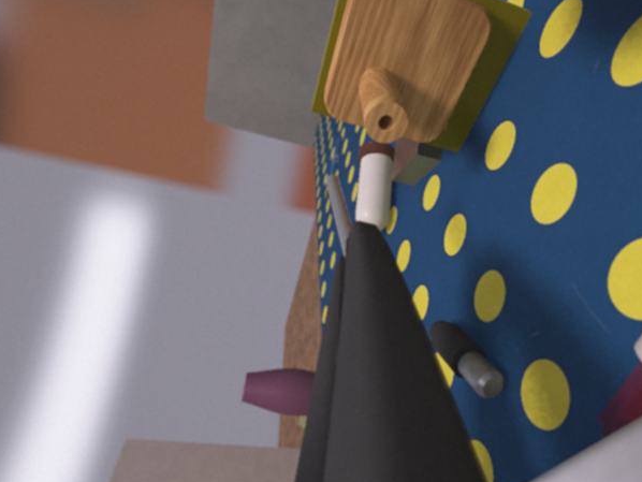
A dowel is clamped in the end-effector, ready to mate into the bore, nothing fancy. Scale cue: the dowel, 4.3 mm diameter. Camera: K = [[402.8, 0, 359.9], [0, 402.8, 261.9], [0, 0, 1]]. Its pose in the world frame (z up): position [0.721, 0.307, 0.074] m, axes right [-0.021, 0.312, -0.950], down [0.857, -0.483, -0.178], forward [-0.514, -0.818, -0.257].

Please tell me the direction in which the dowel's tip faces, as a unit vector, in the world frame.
[-0.95, -0.29, 0.13]
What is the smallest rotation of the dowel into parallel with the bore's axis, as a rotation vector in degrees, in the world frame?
[2, -7, -1]
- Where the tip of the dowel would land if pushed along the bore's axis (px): [332, 179]
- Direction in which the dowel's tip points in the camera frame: [-0.20, -0.69, 0.69]
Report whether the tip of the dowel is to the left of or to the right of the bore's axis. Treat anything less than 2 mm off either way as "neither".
Left
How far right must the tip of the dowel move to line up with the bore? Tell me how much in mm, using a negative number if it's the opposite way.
18.7
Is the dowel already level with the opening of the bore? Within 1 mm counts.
Yes
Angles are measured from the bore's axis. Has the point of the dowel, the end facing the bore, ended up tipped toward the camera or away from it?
Toward the camera
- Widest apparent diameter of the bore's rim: 15 px
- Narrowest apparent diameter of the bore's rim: 14 px
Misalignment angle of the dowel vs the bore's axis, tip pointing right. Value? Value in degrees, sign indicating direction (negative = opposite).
-7
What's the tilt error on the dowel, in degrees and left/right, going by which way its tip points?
7° left
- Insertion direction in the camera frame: [-0.07, -0.69, 0.72]
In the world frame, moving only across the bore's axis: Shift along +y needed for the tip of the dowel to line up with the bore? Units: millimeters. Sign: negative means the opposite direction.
21.9
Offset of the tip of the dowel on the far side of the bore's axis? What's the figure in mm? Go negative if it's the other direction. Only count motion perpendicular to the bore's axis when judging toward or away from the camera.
16.6
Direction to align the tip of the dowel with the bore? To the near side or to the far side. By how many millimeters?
Near side, 16.6 mm
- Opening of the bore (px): [386, 123]
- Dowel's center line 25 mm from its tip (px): [345, 229]
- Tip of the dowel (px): [332, 180]
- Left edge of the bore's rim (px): [378, 124]
